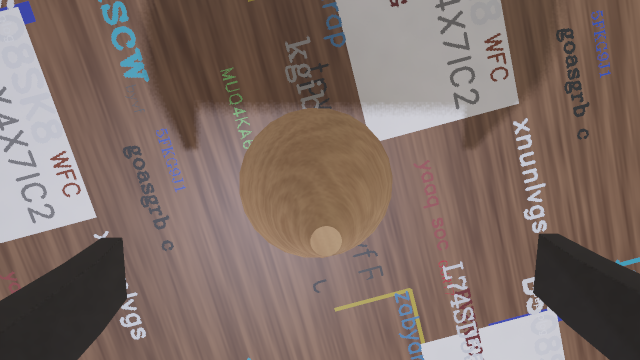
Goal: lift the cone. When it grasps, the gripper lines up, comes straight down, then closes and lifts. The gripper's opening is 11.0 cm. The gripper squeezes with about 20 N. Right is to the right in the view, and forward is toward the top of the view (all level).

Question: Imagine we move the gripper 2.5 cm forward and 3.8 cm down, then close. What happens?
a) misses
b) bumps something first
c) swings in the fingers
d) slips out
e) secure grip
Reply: a

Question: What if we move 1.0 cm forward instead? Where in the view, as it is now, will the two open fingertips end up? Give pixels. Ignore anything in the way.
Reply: (121, 233) and (538, 229)

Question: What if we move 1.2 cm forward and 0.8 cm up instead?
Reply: (111, 234) and (553, 230)

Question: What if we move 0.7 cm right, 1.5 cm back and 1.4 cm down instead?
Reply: (166, 298) and (533, 292)
